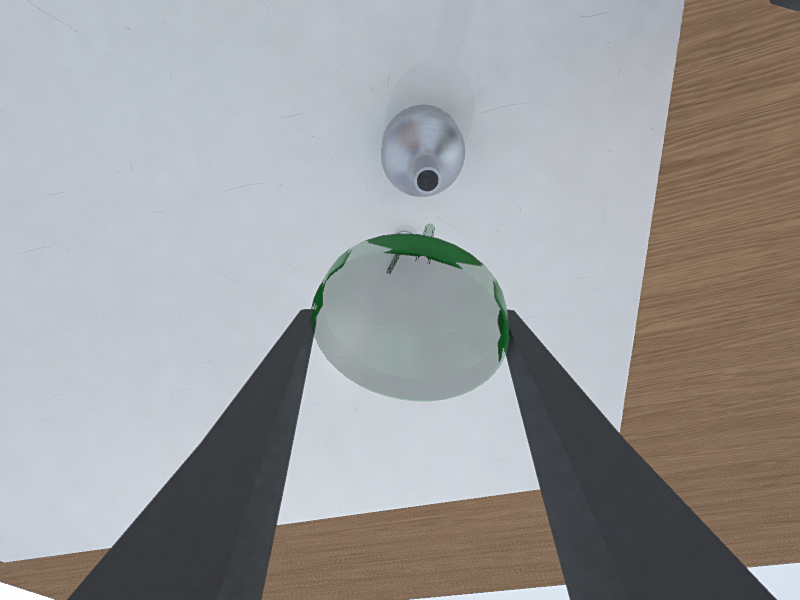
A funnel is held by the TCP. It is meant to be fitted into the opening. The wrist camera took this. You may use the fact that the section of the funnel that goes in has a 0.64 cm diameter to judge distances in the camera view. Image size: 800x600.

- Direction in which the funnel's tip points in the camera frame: [0.16, -0.59, 0.79]
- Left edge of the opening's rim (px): [416, 183]
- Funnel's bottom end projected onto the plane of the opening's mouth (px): [422, 183]
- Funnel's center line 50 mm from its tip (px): [417, 285]
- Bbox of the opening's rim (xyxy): [416, 169, 438, 191]
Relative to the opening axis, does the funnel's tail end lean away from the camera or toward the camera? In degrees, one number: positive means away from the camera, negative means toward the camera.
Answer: -3
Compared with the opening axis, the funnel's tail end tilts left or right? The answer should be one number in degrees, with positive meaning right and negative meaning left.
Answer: -9
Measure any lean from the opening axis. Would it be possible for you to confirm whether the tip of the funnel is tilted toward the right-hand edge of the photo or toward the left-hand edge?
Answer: It is tilted toward the right-hand edge.
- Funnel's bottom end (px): [429, 228]
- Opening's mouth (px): [427, 180]
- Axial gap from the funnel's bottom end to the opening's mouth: 59.4 mm
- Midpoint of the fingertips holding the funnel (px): [407, 314]
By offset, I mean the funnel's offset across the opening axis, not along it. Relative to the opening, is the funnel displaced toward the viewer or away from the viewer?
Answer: Away from the viewer
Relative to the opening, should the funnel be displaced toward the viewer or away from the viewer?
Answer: Toward the viewer
